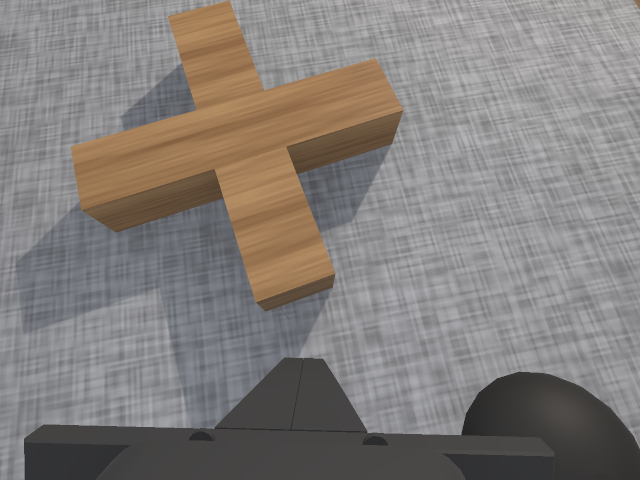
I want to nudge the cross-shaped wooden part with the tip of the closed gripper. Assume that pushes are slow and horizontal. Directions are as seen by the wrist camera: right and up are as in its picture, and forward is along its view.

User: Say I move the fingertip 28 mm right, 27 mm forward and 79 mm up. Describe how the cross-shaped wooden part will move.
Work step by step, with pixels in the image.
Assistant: The push goes from (303, 367) to (369, 166).
In the image, it goes mostly up.
The center of mass is at (246, 145). Projected to the push's height, it's at (247, 150).
The push's line passes right of the center of mass.
Pushing up, right of the center of mass, turns it counterclockwise.
Answer: It slides, and turns counterclockwise by about 35° (seen from above).
